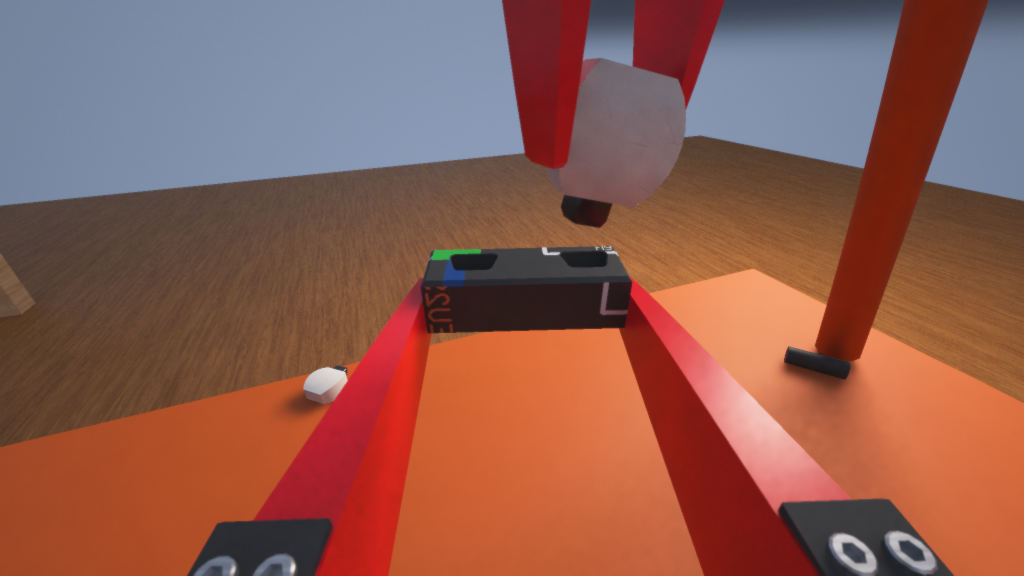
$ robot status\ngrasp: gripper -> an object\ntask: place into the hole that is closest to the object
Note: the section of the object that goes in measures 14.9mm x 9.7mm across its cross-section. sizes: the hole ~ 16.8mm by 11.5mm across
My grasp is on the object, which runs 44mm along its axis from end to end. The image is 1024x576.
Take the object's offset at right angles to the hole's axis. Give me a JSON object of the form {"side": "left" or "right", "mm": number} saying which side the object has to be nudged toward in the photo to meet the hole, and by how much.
{"side": "right", "mm": 1.6}

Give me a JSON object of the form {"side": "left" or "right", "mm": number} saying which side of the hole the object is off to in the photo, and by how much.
{"side": "left", "mm": 1.6}

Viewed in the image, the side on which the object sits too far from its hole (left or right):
Left

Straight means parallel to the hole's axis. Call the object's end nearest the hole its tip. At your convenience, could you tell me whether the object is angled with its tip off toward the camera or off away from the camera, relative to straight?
Toward

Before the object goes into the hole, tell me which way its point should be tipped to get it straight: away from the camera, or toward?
Away

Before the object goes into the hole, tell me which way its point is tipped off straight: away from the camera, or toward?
Toward

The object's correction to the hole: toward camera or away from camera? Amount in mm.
Away from camera, 7.2 mm.

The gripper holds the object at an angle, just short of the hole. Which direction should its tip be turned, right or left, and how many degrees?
Right, 11.5 degrees

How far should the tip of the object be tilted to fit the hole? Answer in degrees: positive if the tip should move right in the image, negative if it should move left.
+11.5°
